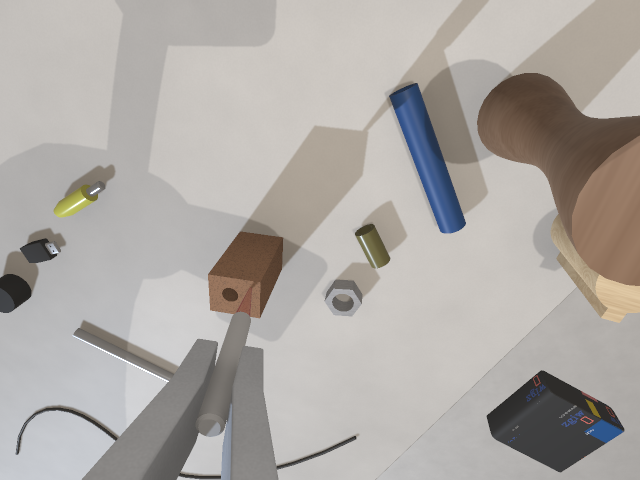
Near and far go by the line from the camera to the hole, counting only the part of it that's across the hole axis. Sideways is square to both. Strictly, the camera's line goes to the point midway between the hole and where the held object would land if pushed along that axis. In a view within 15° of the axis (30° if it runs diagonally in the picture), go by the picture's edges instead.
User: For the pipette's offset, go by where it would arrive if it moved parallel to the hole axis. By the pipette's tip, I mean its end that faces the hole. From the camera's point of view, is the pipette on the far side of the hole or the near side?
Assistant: The near side

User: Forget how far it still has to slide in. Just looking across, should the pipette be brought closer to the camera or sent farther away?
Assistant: farther away

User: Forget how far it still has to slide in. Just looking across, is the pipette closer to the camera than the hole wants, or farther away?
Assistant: closer

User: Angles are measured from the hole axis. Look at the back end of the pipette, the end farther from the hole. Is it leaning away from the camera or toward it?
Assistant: Toward it

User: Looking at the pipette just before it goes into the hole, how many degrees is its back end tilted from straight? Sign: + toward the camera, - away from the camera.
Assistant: +13°

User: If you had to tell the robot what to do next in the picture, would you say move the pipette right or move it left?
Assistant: I'd say move it left.

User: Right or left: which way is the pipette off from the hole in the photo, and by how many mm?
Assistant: Right, 7 mm

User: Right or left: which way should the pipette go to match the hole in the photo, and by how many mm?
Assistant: Left, 7 mm

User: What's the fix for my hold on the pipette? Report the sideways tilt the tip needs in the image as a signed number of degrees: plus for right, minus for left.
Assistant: 5°

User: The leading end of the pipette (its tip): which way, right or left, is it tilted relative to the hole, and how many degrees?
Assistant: Left, 5°
